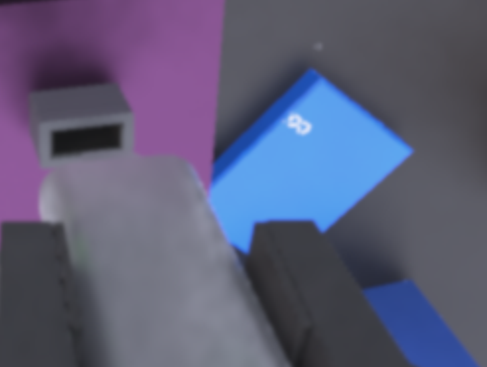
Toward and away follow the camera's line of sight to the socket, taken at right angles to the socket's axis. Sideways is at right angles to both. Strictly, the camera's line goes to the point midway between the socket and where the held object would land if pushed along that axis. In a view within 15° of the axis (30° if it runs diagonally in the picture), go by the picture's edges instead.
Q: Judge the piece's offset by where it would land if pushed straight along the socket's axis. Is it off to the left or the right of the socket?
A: right
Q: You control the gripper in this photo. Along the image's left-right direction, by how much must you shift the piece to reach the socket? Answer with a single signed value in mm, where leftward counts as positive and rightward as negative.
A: +1.7 mm
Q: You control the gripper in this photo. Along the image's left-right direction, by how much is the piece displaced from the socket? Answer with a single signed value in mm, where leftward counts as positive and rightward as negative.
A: -1.7 mm
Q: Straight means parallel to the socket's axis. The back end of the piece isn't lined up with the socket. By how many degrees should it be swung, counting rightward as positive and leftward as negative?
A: +3°
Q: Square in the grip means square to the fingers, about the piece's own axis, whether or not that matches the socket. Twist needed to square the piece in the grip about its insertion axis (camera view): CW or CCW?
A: CW
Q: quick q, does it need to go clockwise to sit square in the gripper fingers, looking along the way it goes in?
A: yes
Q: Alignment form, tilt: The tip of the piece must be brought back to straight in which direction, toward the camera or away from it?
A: The tip must be brought back 3° toward the camera.
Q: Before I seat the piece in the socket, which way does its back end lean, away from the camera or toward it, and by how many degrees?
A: Toward the camera, by 3 degrees.
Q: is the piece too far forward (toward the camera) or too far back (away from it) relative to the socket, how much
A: too far back, 1.2 mm
